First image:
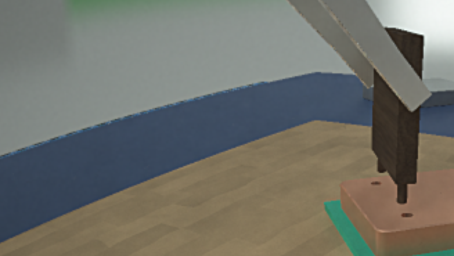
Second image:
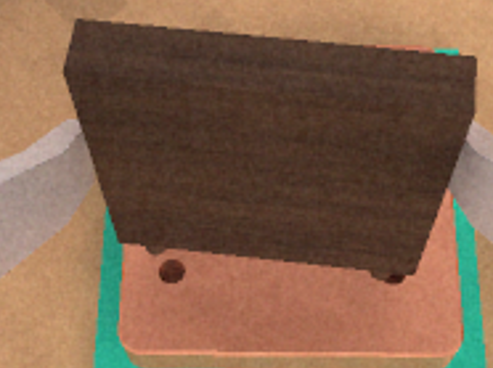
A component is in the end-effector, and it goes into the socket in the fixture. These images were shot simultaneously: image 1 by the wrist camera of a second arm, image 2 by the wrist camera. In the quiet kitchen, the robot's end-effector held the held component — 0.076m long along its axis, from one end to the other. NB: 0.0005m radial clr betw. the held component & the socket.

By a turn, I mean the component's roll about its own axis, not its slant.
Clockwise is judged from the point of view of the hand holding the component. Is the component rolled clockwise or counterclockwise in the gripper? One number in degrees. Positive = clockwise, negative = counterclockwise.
+6

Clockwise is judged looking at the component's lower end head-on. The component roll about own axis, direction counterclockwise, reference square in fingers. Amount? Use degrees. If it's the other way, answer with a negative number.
+6

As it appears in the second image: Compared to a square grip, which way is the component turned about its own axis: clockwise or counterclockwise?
clockwise
